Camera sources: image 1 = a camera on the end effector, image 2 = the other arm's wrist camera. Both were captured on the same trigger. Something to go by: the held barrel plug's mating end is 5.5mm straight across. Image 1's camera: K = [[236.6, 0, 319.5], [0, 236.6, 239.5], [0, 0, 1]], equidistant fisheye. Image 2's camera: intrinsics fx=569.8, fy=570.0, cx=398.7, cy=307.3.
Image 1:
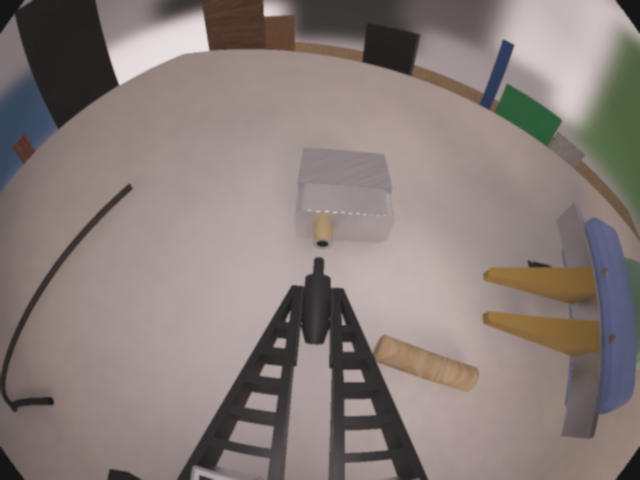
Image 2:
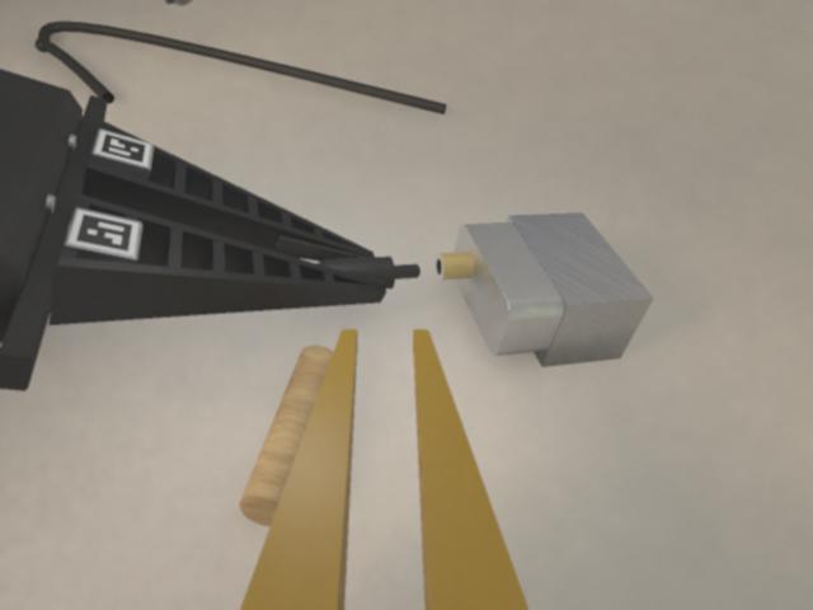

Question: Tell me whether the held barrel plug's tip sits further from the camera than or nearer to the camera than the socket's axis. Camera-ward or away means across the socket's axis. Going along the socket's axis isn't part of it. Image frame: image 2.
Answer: further
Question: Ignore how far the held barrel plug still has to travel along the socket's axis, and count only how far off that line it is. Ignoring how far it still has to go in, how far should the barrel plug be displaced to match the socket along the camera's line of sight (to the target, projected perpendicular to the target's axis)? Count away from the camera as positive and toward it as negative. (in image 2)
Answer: -2.5 mm
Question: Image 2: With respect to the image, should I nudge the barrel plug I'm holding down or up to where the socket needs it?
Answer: up
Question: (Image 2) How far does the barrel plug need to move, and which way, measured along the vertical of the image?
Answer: 1.1 mm toward the top
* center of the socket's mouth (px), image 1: (322, 243)
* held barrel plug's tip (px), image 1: (319, 258)
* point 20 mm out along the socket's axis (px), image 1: (320, 280)
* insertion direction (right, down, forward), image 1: [0.05, -0.83, 0.55]
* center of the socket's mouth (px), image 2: (439, 266)
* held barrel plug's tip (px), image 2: (418, 270)
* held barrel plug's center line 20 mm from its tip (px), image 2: (367, 274)
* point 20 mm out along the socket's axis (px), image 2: (388, 269)
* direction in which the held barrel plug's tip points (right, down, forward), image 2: [0.96, -0.07, 0.25]
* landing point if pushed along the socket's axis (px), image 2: (437, 269)
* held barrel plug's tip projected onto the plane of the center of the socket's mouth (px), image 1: (319, 246)
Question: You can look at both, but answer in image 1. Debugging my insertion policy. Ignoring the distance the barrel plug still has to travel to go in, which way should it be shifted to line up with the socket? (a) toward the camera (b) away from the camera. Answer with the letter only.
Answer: a
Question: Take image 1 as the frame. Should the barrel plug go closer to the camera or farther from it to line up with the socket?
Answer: Closer
